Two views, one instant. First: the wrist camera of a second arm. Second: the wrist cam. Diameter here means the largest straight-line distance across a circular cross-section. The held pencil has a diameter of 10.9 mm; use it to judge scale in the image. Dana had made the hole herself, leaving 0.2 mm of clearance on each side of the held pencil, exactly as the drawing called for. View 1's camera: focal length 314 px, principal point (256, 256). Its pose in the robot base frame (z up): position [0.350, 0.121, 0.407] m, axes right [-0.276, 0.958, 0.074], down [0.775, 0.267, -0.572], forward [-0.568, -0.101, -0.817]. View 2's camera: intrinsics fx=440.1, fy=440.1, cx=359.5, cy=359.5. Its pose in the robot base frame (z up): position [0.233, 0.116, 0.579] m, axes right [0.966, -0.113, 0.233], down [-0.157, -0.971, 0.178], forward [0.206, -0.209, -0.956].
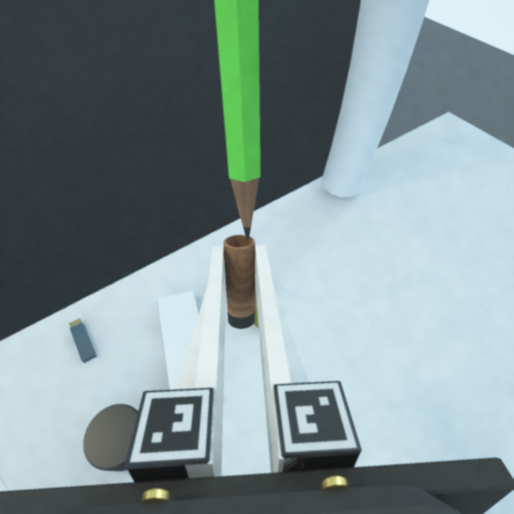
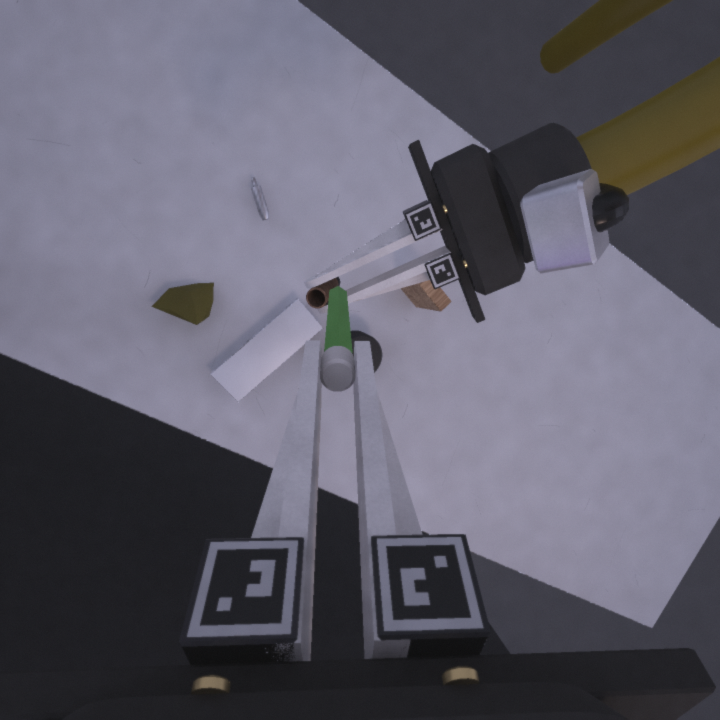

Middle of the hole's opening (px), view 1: (239, 240)
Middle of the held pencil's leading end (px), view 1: (247, 239)
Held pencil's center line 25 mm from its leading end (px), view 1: (244, 176)
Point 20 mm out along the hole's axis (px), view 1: (237, 196)
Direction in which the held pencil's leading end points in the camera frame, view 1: [0.02, 0.75, 0.66]
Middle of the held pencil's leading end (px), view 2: (337, 286)
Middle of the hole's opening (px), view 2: (316, 298)
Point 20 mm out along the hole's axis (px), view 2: (308, 307)
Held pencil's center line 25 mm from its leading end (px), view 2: (337, 295)
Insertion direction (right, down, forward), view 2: [0.15, -0.40, 0.90]
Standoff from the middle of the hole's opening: 10.2 mm
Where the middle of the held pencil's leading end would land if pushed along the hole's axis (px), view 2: (340, 282)
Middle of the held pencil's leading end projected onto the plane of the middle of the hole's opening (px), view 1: (248, 263)
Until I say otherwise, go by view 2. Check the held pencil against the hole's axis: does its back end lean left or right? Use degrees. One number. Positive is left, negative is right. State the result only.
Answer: -11.3
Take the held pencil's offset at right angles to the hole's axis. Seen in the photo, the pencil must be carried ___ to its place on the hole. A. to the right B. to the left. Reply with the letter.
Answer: B
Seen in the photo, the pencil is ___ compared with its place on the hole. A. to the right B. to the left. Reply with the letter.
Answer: A
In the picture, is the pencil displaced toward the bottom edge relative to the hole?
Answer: No
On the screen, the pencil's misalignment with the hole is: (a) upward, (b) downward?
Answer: (a) upward
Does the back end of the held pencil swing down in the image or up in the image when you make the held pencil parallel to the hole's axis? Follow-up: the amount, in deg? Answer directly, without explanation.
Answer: 3.2° down
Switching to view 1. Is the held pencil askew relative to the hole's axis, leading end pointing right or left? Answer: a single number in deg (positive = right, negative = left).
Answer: 1.6
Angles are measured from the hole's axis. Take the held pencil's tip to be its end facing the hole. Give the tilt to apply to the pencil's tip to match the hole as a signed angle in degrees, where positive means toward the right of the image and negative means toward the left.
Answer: -1.6°
